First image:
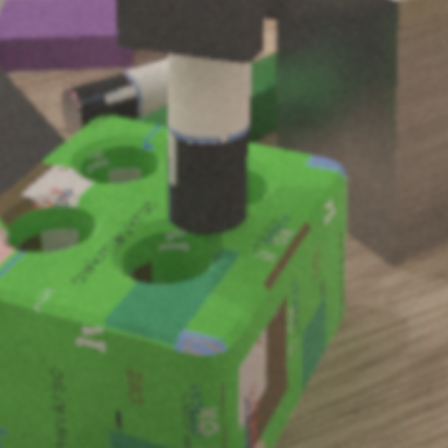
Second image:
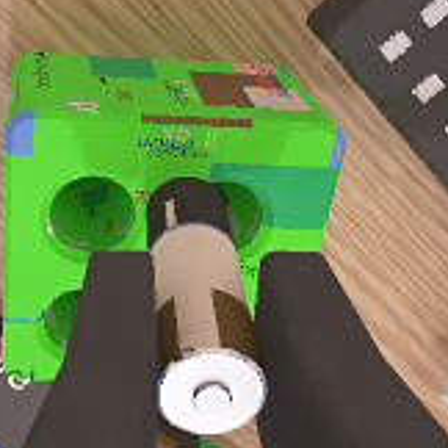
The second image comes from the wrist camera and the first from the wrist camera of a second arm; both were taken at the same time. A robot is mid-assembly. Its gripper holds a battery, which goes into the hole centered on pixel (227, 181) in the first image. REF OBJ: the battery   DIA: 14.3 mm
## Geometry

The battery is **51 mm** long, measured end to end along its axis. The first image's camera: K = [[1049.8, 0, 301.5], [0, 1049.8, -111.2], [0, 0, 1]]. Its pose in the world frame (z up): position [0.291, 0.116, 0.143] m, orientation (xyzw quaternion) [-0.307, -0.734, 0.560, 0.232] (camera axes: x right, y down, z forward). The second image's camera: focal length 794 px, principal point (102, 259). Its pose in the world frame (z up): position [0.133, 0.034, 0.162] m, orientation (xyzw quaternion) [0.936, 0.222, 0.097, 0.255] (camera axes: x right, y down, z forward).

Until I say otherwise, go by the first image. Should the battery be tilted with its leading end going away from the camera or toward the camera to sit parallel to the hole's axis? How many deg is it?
Away, 5°
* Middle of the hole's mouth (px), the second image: (92, 219)
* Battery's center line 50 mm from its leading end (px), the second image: (211, 394)
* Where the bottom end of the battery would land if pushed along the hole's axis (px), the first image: (207, 230)
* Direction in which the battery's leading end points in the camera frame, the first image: [-0.03, 0.98, 0.18]
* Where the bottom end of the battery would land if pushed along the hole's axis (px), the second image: (182, 204)
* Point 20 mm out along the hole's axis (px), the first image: (224, 87)
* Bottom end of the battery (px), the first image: (207, 216)
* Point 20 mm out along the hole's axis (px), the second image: (100, 278)
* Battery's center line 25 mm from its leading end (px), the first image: (209, 84)
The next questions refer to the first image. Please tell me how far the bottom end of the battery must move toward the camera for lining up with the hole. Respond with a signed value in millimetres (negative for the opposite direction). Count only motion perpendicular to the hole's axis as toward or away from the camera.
-16
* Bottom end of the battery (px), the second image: (185, 211)
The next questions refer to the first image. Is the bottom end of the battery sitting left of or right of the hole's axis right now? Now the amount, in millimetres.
Left, 4 mm
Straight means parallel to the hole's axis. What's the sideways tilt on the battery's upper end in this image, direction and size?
Right, 2°
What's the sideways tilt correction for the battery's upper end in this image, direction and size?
Left, 2°
